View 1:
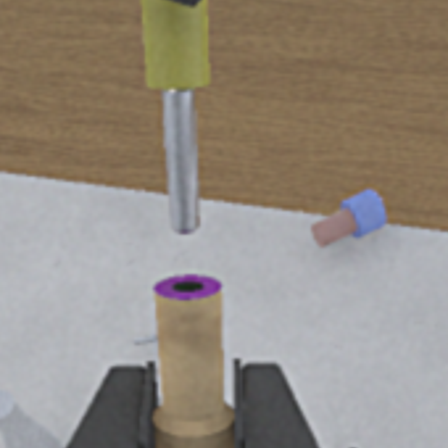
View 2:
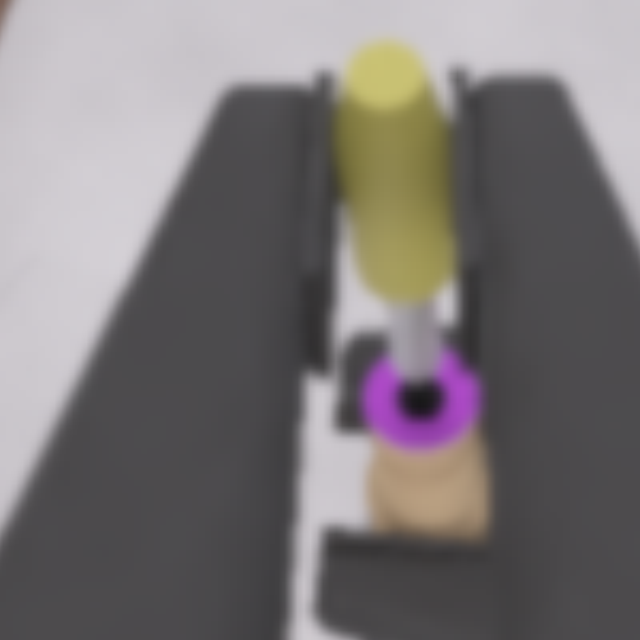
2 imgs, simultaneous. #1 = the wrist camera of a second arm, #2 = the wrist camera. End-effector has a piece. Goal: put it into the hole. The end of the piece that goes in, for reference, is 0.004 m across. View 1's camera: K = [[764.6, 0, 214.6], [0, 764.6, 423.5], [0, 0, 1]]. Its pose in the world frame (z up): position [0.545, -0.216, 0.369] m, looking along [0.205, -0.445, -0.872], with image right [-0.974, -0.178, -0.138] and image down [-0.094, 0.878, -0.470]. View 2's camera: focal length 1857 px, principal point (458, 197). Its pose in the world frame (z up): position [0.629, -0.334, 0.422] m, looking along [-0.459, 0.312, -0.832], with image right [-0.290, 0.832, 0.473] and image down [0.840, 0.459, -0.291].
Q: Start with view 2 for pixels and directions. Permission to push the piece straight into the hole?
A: Yes. It's lined up and straight, so slide it straight in.
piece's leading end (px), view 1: (185, 231)
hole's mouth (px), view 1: (187, 286)
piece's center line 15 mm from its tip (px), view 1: (179, 110)
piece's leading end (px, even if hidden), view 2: (416, 360)
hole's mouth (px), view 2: (421, 398)
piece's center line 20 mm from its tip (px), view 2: (404, 245)
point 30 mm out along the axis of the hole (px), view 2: (403, 231)
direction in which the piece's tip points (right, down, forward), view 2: [0.03, 0.49, 0.87]
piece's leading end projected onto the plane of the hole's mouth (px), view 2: (421, 398)
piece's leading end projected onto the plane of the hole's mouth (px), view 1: (187, 286)
